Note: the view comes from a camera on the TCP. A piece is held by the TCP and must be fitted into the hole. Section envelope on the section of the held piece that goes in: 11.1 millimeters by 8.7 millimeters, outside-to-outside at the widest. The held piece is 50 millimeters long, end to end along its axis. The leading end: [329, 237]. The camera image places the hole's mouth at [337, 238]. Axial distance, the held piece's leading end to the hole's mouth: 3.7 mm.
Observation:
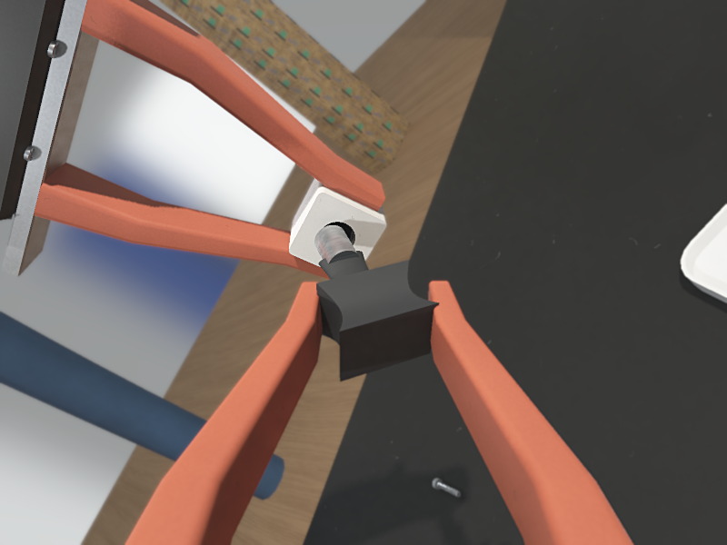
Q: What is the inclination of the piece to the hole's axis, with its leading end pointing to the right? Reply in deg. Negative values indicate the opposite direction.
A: -19
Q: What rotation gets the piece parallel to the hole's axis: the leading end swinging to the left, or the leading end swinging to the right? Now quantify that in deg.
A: 19 degrees right
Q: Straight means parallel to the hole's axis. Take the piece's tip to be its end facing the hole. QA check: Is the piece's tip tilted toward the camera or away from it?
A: The tip is tilted 12° toward the camera.
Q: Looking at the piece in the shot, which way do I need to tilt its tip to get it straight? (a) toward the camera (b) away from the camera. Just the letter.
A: b
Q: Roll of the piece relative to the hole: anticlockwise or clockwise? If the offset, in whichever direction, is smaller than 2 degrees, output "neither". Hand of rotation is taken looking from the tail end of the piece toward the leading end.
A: anticlockwise
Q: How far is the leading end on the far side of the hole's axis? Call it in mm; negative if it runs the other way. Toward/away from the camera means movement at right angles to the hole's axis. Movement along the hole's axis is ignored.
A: -2.2
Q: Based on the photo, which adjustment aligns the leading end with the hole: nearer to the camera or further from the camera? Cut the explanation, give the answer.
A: further
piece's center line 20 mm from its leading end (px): [350, 274]
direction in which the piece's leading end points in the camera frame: [-0.38, -0.64, 0.67]
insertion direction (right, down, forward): [-0.06, -0.52, 0.85]
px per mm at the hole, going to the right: 2.8
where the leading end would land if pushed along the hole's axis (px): [329, 232]
